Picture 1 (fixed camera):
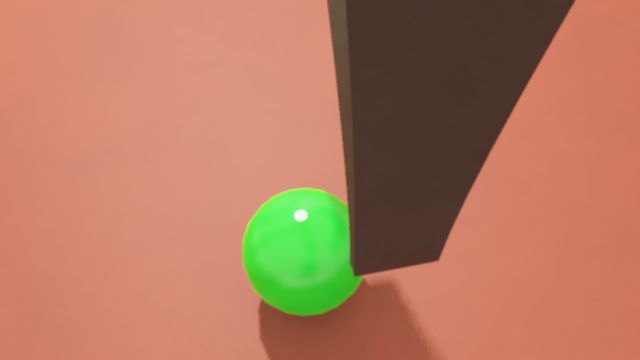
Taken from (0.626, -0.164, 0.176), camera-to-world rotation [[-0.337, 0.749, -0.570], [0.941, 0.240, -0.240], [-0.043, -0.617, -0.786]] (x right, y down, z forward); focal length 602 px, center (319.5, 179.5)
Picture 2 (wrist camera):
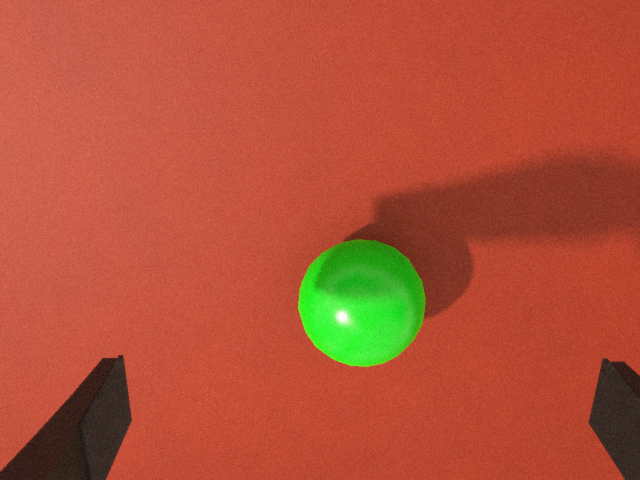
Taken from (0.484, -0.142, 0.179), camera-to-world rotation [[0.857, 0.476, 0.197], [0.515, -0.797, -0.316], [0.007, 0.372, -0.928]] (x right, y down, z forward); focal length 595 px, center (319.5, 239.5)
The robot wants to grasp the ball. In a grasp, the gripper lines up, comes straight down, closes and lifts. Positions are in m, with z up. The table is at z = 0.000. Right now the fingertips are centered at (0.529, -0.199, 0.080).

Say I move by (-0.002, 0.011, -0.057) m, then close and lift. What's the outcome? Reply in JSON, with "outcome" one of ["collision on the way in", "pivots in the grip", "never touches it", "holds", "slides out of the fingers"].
{"outcome": "slides out of the fingers"}

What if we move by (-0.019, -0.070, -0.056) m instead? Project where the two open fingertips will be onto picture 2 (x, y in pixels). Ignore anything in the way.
(32, 414) and (327, 416)

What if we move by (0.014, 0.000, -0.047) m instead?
(223, 306) and (558, 308)

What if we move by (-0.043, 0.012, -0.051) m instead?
(50, 164) and (412, 168)

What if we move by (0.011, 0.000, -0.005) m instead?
(183, 395) and (623, 398)

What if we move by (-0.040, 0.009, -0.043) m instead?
(43, 187) and (419, 191)
